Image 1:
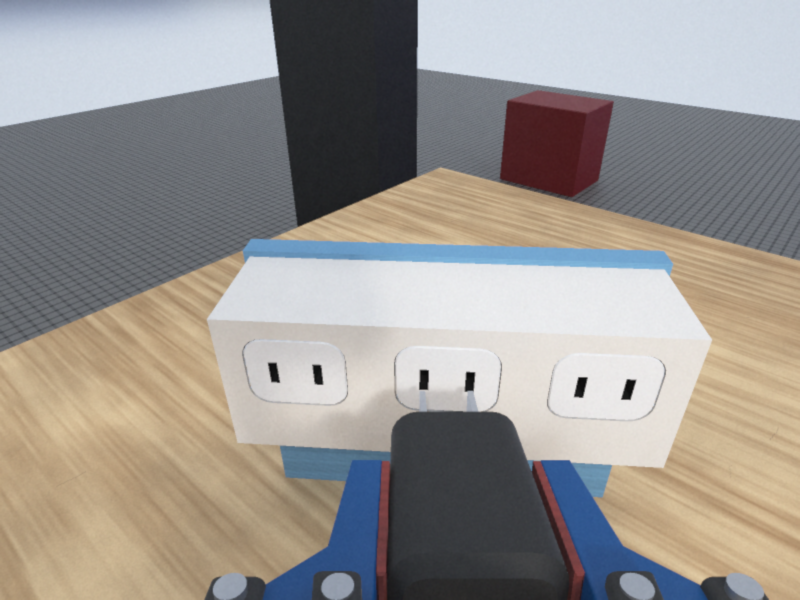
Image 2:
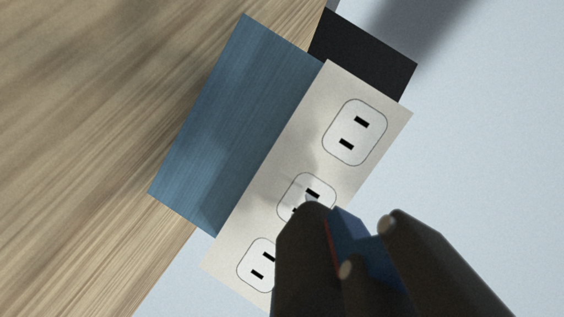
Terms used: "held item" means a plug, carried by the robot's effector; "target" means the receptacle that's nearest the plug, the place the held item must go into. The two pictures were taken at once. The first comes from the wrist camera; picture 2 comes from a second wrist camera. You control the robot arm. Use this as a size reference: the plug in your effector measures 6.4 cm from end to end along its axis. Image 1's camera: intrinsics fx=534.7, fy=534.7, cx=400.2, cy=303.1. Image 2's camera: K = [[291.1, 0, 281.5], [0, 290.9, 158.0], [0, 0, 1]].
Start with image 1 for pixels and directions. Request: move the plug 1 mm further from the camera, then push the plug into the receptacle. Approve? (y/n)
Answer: No. That move goes the wrong way. Swing the plug's rear end 5 deg to the left and 13 deg further from the camera, pivoting on its leading end. Shift the plug 1 mm nearer to the camera. Then slide it straight in.
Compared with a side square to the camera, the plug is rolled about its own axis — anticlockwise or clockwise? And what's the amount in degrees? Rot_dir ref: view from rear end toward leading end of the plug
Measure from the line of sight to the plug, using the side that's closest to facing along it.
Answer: Clockwise, 9 deg
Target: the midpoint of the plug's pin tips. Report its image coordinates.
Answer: (445, 400)
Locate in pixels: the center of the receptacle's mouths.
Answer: (446, 381)
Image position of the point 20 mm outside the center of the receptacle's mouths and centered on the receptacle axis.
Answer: (445, 434)
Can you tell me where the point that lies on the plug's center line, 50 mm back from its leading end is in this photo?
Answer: (468, 543)
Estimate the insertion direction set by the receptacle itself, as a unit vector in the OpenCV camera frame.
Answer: [0.08, -0.54, 0.84]
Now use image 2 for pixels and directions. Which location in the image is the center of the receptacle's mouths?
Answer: (305, 203)
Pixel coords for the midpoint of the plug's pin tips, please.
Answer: (303, 206)
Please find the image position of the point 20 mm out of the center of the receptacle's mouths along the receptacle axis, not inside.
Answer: (302, 217)
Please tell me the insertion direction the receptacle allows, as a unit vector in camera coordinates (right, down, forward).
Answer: [0.15, -0.15, 0.98]
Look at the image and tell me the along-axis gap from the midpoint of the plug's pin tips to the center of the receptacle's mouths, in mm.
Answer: 7 mm
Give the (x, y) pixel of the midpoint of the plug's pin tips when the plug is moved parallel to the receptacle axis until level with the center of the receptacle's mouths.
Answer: (304, 202)
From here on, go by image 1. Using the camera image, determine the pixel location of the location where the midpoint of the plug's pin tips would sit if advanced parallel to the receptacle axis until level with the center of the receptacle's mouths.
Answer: (446, 383)
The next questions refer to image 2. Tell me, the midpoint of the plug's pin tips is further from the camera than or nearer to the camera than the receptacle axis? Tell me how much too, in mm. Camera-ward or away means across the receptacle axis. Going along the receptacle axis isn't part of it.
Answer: 0 mm
